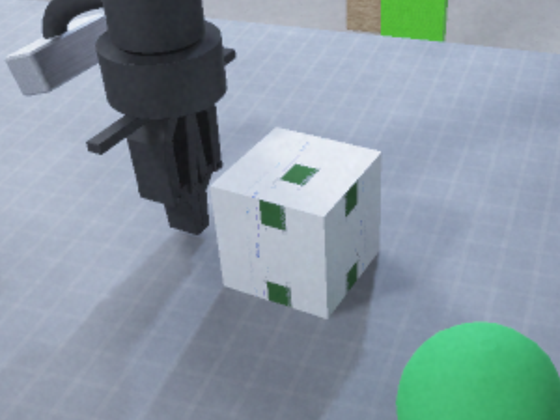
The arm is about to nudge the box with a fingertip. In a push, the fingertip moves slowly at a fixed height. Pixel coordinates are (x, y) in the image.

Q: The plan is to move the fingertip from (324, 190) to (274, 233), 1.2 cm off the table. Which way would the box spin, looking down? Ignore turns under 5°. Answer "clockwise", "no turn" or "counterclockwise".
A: counterclockwise
